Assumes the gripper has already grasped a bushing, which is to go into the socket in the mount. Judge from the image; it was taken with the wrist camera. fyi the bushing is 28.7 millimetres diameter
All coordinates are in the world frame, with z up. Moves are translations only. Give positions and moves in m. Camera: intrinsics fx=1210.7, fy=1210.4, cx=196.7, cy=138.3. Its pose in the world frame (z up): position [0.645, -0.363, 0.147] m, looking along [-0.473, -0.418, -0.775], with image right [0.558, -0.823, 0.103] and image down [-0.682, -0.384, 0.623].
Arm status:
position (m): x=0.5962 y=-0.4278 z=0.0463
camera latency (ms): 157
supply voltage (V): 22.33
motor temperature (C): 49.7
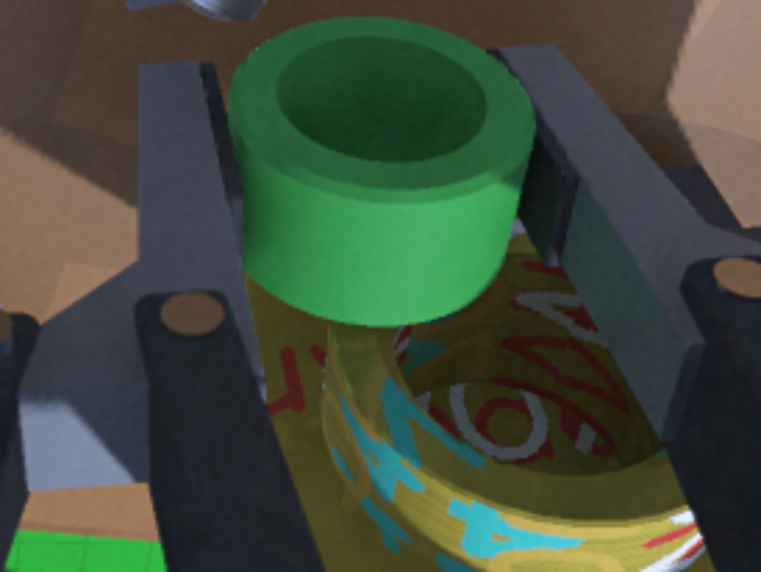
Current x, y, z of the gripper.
x=0.5962 y=-0.4278 z=0.0463
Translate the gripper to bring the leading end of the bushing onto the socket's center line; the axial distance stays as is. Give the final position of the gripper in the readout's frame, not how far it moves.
x=0.6051 y=-0.4414 z=0.0581
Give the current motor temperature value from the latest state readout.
49.7 C
